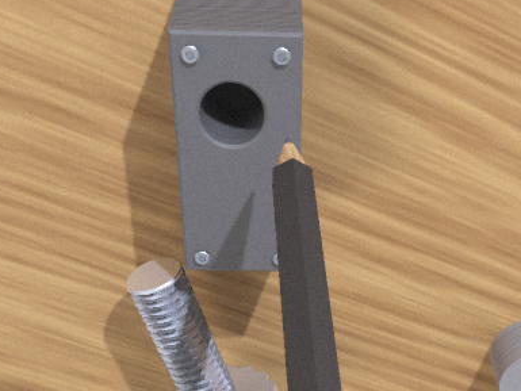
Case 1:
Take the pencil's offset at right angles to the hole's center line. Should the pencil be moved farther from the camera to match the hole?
Yes
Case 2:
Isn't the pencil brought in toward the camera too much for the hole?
Yes
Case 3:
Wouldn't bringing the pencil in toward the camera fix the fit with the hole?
No
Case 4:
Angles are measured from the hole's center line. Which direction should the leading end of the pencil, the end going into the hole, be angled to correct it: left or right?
right
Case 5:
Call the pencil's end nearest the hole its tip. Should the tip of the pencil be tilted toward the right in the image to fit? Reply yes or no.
yes
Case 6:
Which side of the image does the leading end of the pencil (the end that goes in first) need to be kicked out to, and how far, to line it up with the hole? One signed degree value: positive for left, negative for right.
-3°
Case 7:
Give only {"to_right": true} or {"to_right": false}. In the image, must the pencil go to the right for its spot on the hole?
{"to_right": false}
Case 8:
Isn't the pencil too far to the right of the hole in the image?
Yes
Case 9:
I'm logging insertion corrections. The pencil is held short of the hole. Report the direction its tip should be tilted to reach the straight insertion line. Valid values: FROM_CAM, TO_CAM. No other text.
FROM_CAM
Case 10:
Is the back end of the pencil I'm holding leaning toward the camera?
No.
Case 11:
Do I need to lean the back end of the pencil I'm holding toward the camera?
Yes.
